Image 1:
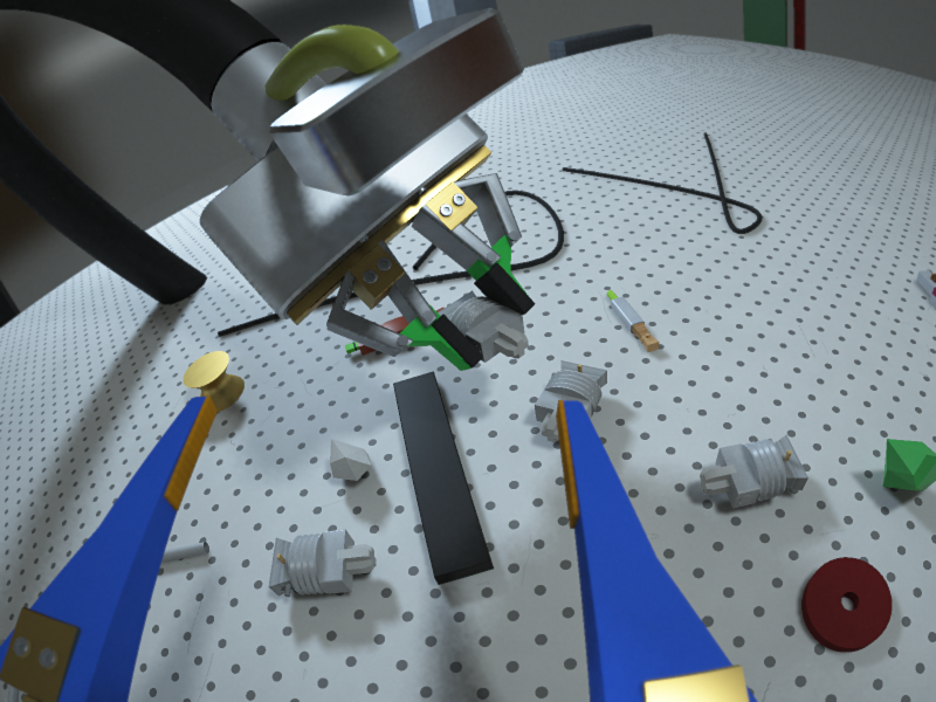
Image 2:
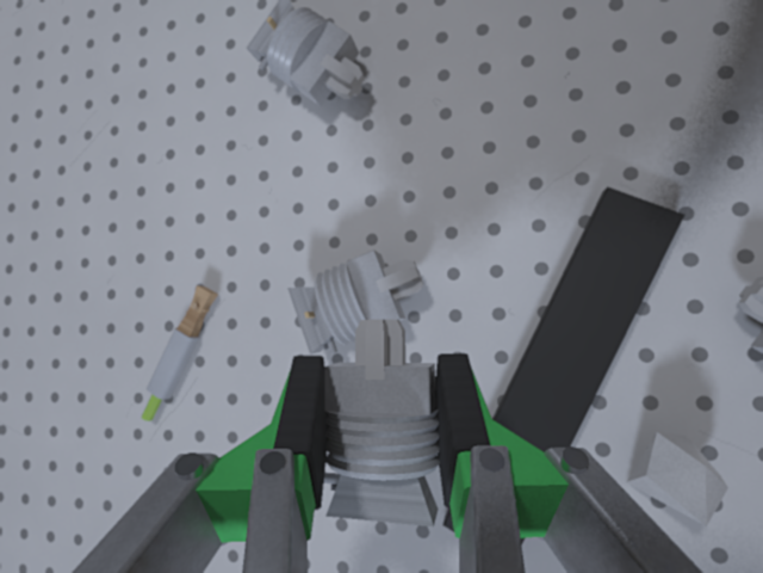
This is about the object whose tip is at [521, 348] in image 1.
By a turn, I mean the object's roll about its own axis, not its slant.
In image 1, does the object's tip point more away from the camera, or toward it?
Toward
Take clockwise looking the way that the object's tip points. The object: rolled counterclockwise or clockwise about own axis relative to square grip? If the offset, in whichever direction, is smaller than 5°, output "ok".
Counterclockwise
